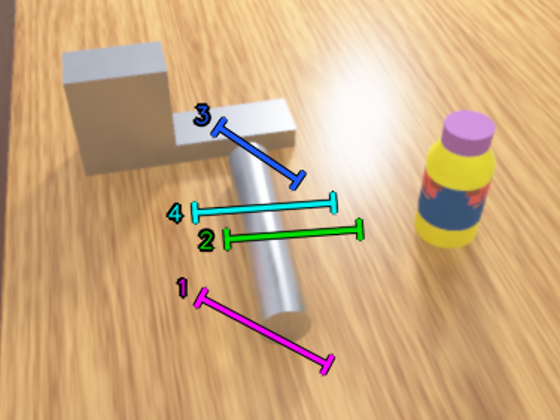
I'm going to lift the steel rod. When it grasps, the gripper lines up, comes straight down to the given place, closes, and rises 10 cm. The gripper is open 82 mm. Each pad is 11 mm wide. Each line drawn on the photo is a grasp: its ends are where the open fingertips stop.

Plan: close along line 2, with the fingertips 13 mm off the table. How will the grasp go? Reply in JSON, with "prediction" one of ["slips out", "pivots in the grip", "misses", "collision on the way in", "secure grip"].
{"prediction": "secure grip"}
